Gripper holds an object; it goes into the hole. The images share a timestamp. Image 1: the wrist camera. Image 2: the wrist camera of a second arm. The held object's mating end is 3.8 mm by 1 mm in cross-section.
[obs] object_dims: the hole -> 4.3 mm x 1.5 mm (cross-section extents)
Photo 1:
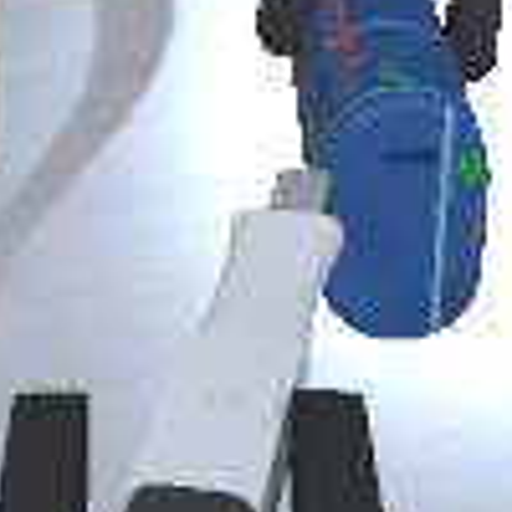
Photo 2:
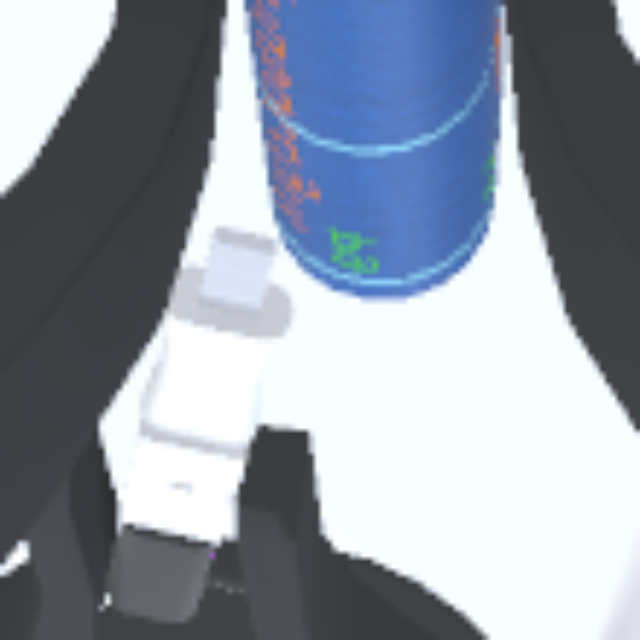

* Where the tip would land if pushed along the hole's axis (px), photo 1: x=302, y=155
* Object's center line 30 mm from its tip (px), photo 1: x=231, y=410
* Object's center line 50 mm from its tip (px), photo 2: x=165, y=539
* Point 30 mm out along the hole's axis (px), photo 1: x=468, y=372
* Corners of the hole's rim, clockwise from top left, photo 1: x=383, y=147, x=439, y=148, x=438, y=167, x=382, y=165

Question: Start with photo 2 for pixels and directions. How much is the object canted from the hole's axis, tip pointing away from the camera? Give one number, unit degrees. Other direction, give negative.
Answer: -5.0
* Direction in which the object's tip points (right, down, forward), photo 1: [0.19, -0.28, 0.94]

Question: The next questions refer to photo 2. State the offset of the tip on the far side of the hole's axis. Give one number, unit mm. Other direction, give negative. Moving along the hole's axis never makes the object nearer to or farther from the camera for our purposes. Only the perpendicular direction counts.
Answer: 2.1

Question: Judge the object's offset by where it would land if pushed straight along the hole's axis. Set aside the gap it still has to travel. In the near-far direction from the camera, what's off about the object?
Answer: It's too far from the camera.
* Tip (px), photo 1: x=305, y=174
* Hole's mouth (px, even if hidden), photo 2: x=382, y=225
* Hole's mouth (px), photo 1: x=410, y=157
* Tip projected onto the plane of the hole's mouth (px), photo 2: x=240, y=210

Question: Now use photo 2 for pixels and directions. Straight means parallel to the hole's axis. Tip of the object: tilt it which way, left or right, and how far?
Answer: 10.8° to the left

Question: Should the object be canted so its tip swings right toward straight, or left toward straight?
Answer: Left

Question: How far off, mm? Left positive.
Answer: 8.0 mm

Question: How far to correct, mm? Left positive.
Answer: -8.0 mm
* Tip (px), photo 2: x=245, y=240

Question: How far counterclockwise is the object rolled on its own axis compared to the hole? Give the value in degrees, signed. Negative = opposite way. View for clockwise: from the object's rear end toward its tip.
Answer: 1.7

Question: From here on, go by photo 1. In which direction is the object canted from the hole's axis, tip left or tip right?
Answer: Right

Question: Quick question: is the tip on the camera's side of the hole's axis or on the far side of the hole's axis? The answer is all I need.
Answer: Camera's side
